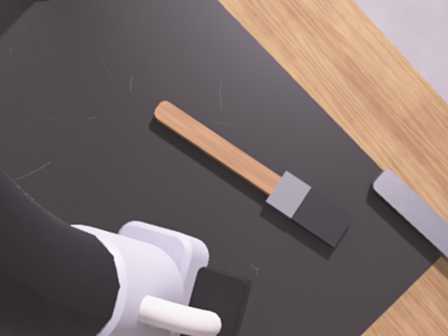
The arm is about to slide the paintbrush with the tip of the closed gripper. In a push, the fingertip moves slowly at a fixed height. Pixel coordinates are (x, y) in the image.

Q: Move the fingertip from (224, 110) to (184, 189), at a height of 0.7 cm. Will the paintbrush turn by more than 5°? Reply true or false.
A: true

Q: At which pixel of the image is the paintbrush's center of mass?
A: (262, 178)

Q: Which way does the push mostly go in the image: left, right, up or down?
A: down
